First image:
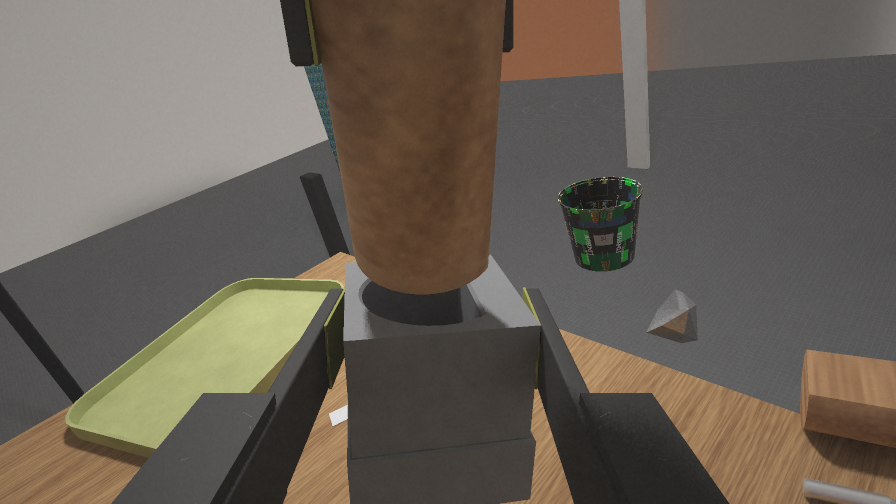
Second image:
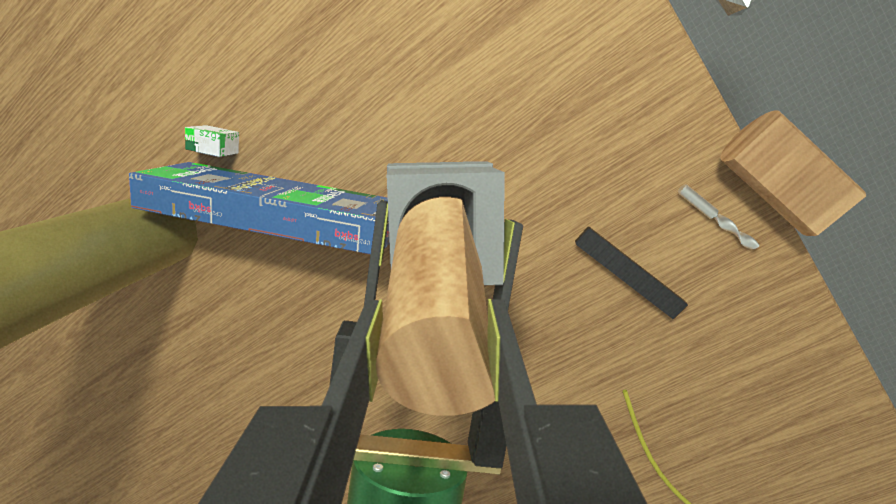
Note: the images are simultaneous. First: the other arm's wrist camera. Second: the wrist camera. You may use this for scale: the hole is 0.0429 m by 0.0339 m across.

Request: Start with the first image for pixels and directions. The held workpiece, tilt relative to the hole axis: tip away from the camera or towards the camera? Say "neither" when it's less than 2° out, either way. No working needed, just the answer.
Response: away

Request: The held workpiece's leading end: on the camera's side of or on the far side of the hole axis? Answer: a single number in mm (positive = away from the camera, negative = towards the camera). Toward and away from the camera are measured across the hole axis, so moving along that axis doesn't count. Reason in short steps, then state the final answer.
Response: Tip at (424, 244), hole at (430, 289)
Gap along the axis ≈ 15.7 mm
Pushed straight in, it lands at (425, 291)
Its miss has a component of 2.0 px towards the camera
Scale that way ≈ 1.4 px/mm
Offset = 2.0 / 1.4 = 1.4 mm
Answer: -1.4

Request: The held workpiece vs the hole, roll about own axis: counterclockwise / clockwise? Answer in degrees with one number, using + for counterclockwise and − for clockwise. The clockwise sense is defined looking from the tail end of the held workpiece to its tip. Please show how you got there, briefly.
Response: Across its tip, its midline runs from (372, 260) to (473, 229)
Matched to the hole, that would run from (369, 251) to (478, 238)
So it's rolled about 16° counterclockwise
Answer: 16

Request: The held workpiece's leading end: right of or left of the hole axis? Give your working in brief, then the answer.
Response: Tip at (424, 244), hole at (430, 289)
Gap along the axis ≈ 15.7 mm
Pushed straight in, it lands at (425, 291)
Its miss has a component of 5.8 px left
Scale that way ≈ 3.2 px/mm
Offset = 5.8 / 3.2 = 1.8 mm
Answer: left
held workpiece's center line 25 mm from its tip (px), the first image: (421, 171)
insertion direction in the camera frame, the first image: [-0.01, 0.93, 0.38]
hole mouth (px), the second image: (447, 231)
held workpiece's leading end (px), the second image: (445, 241)
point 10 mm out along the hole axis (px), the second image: (448, 236)
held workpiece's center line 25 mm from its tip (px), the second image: (445, 274)
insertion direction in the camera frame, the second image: [-0.08, -0.25, 0.97]
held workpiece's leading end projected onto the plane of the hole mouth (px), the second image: (442, 234)

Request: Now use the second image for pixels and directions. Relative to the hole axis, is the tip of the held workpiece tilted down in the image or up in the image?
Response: up

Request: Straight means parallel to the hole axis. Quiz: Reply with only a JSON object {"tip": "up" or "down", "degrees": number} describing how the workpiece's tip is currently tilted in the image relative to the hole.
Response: {"tip": "up", "degrees": 19}

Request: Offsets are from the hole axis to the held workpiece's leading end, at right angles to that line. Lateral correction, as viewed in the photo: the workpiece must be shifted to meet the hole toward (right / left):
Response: Right

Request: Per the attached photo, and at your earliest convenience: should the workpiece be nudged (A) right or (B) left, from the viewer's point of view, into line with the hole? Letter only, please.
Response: A
